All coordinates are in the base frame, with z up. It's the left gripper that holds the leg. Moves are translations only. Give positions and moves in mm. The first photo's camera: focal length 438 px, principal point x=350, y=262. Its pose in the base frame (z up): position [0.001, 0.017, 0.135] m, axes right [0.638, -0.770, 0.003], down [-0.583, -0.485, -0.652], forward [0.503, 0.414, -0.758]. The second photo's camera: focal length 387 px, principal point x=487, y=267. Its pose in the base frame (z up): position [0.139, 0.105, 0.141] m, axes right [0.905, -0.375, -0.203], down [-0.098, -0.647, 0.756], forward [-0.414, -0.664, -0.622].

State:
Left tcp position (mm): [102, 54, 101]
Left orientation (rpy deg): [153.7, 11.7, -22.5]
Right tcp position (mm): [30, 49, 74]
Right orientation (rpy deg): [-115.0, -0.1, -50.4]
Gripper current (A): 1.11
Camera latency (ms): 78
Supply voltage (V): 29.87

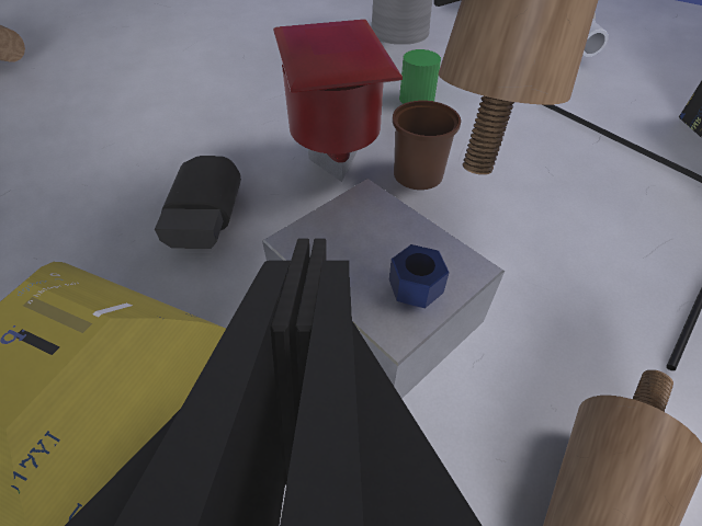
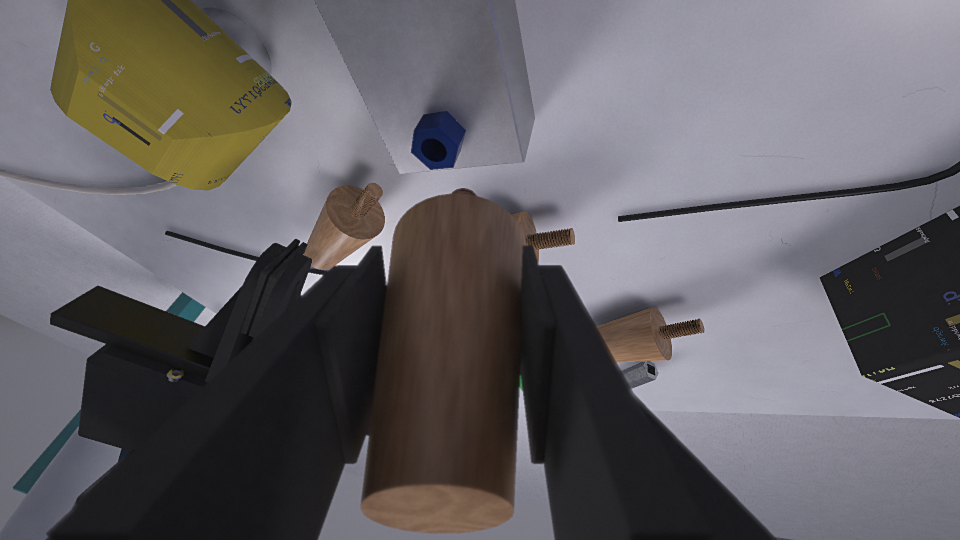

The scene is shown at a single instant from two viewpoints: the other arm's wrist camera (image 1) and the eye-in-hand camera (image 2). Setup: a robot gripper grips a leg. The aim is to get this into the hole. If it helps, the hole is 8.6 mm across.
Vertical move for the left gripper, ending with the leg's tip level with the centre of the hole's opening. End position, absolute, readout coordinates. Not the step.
[102, 54, 76]

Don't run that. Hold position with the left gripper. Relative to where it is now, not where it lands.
[0, 0, 0]
